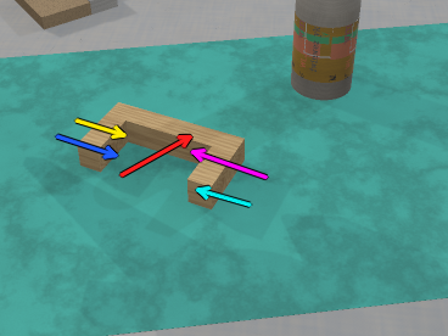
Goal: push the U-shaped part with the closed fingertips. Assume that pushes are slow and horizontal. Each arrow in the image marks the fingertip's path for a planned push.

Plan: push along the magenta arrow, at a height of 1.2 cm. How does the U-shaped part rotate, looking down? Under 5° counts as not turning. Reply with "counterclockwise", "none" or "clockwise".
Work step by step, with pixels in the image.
The push goes from (265, 177) to (193, 151).
In the image, it goes mostly left.
The center of mass is at (166, 146).
The push's line passes through the center of mass.
Pushing left, through the center of mass, slides it with almost no turn.
Answer: none
